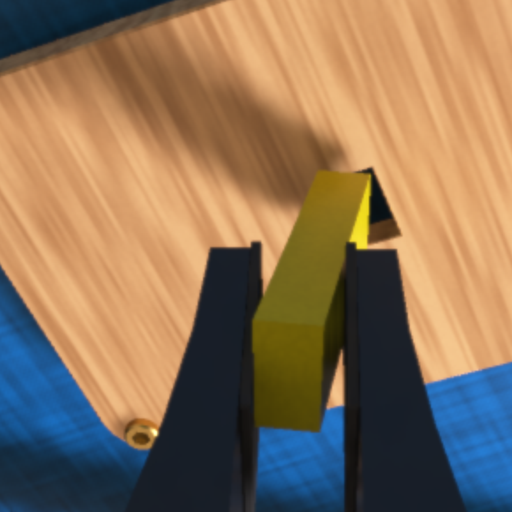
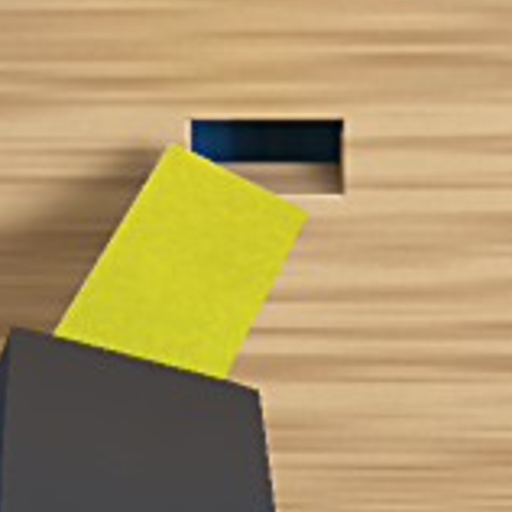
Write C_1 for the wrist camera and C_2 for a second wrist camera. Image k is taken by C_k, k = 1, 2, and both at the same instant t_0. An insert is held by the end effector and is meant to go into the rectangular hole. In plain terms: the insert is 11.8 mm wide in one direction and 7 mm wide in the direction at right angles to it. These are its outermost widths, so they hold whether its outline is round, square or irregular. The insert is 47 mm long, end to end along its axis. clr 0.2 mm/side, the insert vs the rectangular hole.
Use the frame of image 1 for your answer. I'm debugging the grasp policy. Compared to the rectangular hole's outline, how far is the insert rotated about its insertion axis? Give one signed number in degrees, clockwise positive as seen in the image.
21.4°

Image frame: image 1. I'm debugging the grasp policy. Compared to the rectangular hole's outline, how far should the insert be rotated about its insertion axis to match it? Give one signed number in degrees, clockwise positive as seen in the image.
-21.4°
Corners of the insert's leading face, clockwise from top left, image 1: (318, 170), (370, 173), (366, 256), (315, 252)
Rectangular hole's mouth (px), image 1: (361, 209)
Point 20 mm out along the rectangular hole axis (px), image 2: (261, 320)

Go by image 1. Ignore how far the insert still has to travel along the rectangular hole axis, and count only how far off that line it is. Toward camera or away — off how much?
2.3 mm toward the camera.

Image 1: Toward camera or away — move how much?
2.3 mm away from the camera.
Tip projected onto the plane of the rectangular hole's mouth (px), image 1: (343, 195)

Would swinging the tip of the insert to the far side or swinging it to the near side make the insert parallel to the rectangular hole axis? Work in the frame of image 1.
Near side

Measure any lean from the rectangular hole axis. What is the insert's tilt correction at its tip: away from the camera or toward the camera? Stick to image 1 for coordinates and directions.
The tip needs 15.8° toward the camera.
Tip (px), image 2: (224, 207)

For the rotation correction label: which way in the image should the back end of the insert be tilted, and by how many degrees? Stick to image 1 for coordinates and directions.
Right, 6.0°

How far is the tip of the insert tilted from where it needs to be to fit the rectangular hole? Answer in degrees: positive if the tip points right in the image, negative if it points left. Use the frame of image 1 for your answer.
+6.0°
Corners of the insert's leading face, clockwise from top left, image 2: (171, 141), (308, 211), (276, 272), (143, 204)
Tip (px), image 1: (342, 213)
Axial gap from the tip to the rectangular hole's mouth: 4.3 mm
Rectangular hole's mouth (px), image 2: (265, 158)
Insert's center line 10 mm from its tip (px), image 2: (181, 284)
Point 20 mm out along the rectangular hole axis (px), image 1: (361, 302)
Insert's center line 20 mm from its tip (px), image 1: (323, 270)
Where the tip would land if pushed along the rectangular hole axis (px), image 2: (226, 175)

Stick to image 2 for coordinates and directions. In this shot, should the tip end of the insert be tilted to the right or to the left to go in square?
It should be tilted to the left.

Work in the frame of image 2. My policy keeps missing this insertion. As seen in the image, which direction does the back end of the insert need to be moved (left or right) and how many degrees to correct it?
Right, 16.8 degrees

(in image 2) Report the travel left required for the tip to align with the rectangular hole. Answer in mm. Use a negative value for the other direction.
-3.0

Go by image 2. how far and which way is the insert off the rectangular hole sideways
3.0 mm left
